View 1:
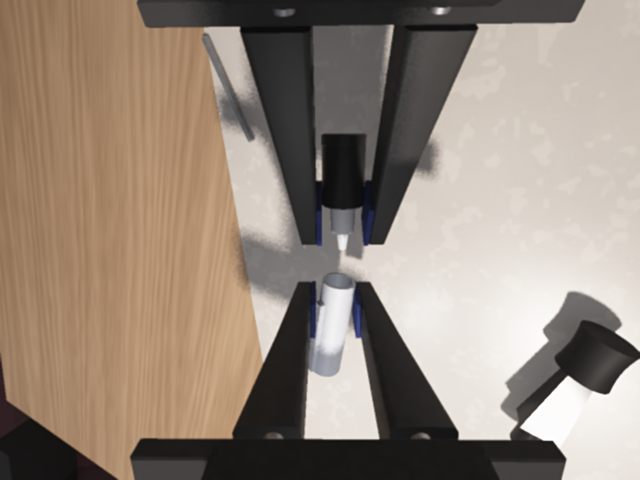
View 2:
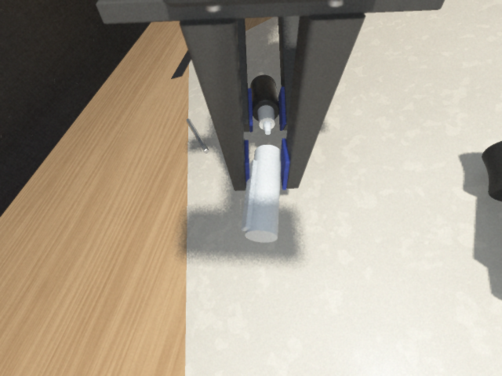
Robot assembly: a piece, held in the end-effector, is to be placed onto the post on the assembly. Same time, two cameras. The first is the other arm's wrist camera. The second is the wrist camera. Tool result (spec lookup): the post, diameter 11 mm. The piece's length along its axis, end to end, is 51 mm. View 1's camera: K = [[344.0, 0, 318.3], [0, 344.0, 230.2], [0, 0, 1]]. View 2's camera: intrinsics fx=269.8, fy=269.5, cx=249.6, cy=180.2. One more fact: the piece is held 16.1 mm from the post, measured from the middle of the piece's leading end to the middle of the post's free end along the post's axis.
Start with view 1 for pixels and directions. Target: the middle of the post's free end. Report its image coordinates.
[342, 248]
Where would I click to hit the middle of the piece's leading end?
[339, 280]
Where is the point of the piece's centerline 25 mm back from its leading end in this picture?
[332, 324]
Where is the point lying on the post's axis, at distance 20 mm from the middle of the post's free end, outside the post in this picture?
[341, 289]
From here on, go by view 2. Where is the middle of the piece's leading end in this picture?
[267, 153]
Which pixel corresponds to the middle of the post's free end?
[267, 132]
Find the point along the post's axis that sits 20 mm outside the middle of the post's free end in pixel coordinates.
[270, 156]
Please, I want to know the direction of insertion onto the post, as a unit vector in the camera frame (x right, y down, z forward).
[-0.03, -0.79, 0.61]
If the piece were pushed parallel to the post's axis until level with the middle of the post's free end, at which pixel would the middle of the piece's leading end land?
[266, 134]
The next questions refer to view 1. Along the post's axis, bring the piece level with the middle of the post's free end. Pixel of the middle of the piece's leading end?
[339, 247]
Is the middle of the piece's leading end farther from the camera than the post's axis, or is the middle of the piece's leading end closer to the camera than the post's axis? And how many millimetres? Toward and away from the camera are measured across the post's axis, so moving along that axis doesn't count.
0.9 mm farther
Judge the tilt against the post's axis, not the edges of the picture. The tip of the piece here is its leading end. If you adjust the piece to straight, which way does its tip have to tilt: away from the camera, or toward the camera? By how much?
Away from the camera, 5 degrees
